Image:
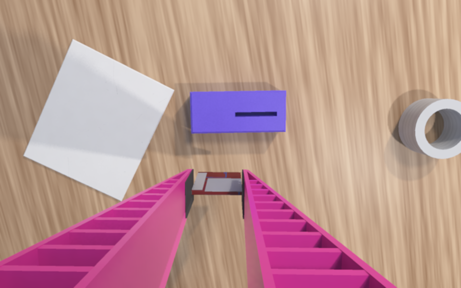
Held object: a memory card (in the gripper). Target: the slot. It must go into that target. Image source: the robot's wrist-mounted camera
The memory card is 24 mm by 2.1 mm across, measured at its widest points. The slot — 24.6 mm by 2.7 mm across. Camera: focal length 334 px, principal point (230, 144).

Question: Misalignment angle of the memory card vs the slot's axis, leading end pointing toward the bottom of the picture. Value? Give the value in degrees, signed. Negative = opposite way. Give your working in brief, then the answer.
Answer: Leading end at (219, 173)
30 mm back along its center line: (216, 191)
If it were straight, that would be at (218, 188)
The difference has a component of 2.9 px toward the bottom of the picture
At about 2.02 px/mm, that's 2.9 / 2.02 = 1.4 mm
Its back end leans asin(1.4 / 30) = 3° that way, so its leading end points toward the top of the picture
=> -3
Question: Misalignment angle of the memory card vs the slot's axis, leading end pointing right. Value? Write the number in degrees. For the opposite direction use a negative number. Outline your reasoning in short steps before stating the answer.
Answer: Leading end at (219, 173)
30 mm back along its center line: (216, 191)
If it were straight, that would be at (218, 188)
The difference has a component of 2.0 px left
At about 2.09 px/mm, that's 2.0 / 2.09 = 1.0 mm
Its back end leans asin(1.0 / 30) = 2° that way, so its leading end points right
=> +2
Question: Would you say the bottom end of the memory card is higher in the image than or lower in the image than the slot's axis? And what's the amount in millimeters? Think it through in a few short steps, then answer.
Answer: Leading end at (219, 173), slot at (256, 114)
Gap along the axis ≈ 10.9 mm
Pushed straight in, it lands at (219, 169)
Its miss has a component of 55.0 px toward the bottom of the picture
Scale that way ≈ 1.67 px/mm
Offset = 55.0 / 1.67 = 32.9 mm
=> 32.9 mm lower
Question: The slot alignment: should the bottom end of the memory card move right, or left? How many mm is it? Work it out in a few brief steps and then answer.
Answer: Leading end at (219, 173), slot at (256, 114)
Gap along the axis ≈ 10.9 mm
Pushed straight in, it lands at (219, 169)
Its miss has a component of 36.2 px left
Scale that way ≈ 1.69 px/mm
Offset = 36.2 / 1.69 = 21.4 mm
=> 21.4 mm right
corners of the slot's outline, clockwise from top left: (235, 112), (277, 111), (277, 116), (235, 116)
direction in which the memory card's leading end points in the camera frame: [0.01, -0.20, 0.98]
